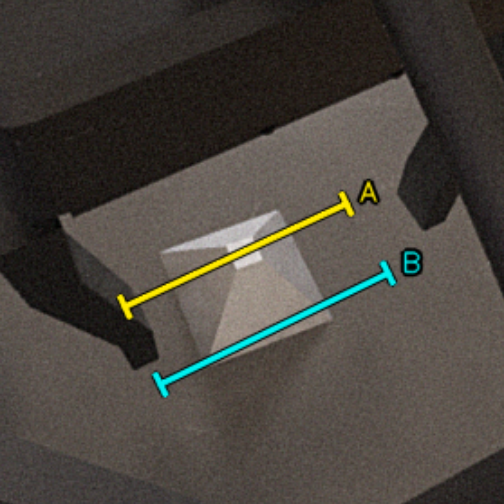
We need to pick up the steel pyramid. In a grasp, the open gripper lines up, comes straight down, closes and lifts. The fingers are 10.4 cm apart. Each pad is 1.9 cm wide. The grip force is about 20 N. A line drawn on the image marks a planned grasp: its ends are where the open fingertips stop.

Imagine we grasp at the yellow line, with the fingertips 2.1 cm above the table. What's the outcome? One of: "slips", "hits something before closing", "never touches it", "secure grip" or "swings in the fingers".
slips
